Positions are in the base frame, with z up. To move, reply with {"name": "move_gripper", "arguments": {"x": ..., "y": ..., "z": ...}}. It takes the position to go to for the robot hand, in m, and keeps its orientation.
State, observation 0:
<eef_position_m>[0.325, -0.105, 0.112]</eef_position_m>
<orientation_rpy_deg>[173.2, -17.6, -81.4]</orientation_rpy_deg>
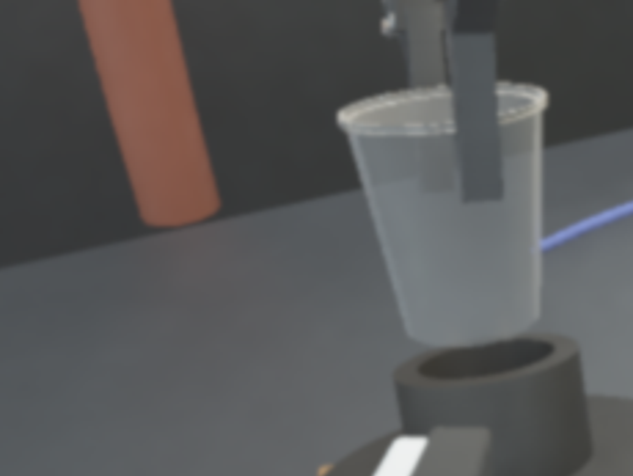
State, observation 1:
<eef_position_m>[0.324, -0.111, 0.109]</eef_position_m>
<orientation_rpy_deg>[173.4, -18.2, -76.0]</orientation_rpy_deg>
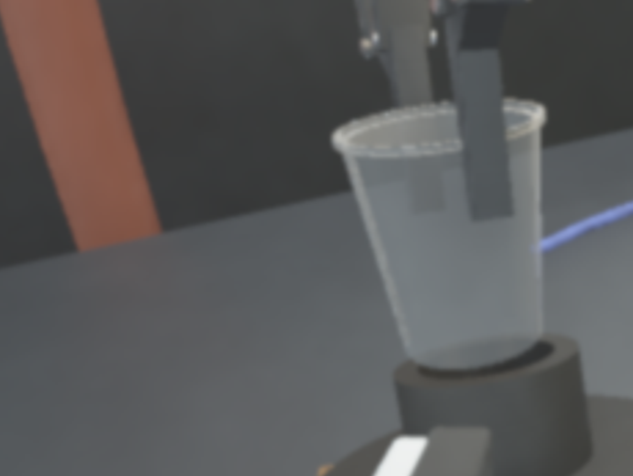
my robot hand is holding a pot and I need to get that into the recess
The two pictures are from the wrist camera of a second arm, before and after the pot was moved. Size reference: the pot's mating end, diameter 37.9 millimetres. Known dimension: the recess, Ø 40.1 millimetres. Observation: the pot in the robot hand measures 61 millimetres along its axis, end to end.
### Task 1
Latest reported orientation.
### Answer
[173.4, -18.2, -76.0]

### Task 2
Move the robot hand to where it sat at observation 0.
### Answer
{"name": "move_gripper", "arguments": {"x": 0.325, "y": -0.105, "z": 0.112}}

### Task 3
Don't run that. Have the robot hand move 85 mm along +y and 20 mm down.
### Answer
{"name": "move_gripper", "arguments": {"x": 0.324, "y": -0.026, "z": 0.089}}
